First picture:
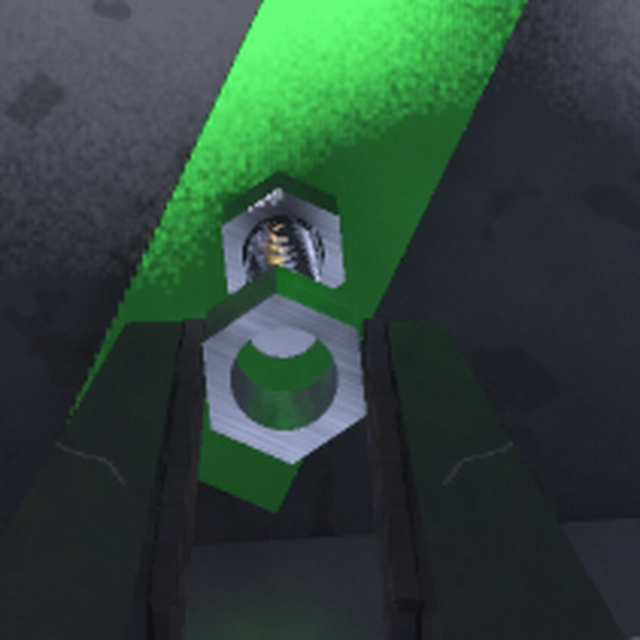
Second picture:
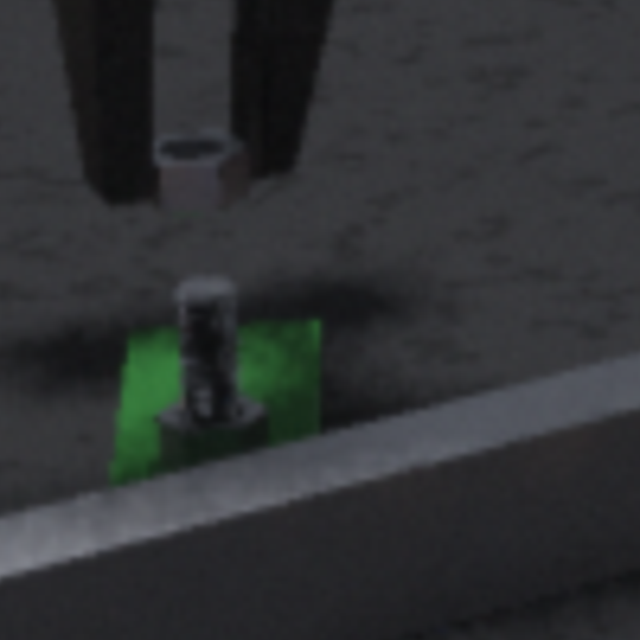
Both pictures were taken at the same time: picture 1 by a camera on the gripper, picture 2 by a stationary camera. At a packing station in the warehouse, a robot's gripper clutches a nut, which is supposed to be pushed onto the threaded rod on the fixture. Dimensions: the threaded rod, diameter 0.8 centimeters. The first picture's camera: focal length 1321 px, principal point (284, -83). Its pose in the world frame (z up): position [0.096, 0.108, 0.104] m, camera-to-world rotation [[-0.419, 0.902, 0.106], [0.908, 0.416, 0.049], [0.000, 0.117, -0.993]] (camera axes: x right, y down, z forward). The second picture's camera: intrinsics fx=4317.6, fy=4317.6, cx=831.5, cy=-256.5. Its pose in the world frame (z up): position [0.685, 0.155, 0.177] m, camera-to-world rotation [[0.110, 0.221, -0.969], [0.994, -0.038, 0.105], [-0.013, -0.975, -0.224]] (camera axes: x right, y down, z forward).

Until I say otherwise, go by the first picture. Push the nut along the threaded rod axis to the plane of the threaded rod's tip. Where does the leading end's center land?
(284, 291)
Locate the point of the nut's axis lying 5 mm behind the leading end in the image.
(284, 369)
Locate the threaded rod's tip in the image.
(283, 321)
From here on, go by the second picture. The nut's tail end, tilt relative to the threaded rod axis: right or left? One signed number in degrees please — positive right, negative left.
0.0
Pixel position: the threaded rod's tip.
(205, 286)
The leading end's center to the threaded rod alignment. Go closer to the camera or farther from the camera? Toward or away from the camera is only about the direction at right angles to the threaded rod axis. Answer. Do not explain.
Closer
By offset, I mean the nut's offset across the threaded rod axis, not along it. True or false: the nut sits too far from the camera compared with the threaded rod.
True
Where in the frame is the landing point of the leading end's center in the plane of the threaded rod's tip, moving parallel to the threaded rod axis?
(197, 279)
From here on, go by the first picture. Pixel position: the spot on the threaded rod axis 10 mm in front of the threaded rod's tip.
(283, 368)
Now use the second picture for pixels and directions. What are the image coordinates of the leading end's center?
(193, 198)
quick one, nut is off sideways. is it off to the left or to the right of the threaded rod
to the left
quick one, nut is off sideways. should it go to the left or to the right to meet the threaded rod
to the right
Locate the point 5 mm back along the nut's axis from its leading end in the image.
(191, 161)
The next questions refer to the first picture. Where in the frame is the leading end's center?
(284, 343)
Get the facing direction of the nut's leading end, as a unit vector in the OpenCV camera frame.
[0.00, -0.12, 0.99]
